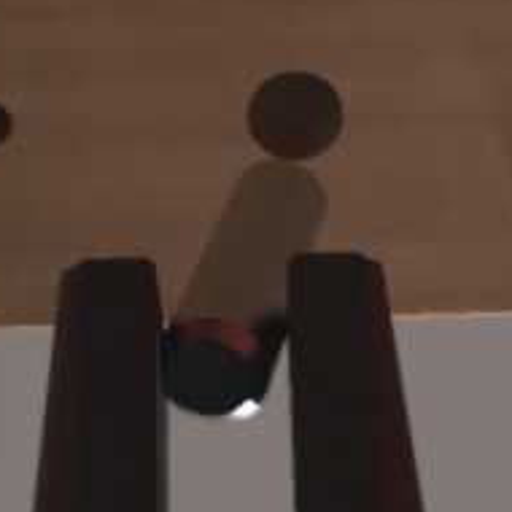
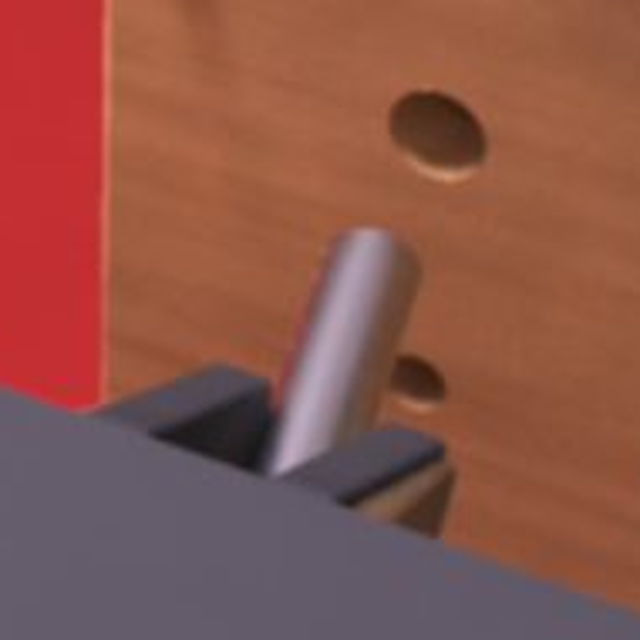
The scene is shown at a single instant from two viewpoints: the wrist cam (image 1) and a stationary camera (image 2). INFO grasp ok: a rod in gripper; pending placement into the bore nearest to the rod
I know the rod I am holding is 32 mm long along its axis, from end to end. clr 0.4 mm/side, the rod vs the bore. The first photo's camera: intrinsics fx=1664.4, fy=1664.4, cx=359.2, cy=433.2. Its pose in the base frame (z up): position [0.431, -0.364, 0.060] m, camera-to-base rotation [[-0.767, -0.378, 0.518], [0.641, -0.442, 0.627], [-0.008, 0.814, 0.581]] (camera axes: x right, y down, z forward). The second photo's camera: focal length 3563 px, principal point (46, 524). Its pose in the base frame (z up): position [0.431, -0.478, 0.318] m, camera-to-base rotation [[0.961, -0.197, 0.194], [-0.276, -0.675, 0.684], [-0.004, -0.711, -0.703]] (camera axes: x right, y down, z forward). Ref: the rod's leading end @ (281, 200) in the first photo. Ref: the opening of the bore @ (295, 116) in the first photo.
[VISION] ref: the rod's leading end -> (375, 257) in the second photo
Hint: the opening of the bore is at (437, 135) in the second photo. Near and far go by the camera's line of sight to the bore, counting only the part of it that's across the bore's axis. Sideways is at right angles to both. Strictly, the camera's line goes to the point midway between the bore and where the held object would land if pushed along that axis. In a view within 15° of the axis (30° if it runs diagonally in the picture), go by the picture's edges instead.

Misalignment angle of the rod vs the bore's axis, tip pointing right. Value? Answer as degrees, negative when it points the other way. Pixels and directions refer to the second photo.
-12
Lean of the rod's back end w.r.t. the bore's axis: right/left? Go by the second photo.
right
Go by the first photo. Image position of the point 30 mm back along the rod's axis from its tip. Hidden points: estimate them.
(214, 365)
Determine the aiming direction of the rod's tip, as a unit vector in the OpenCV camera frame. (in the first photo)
[0.12, -0.51, 0.85]
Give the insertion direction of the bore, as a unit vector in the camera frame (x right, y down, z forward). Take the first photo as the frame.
[-0.07, -0.58, 0.81]
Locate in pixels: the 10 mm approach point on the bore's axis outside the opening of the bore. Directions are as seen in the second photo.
(389, 201)
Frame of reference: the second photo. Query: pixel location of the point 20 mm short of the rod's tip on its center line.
(317, 429)
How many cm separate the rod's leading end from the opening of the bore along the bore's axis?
1.70 cm
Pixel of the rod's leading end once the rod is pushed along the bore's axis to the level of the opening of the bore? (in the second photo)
(457, 142)
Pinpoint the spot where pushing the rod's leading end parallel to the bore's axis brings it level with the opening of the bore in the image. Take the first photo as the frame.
(275, 116)
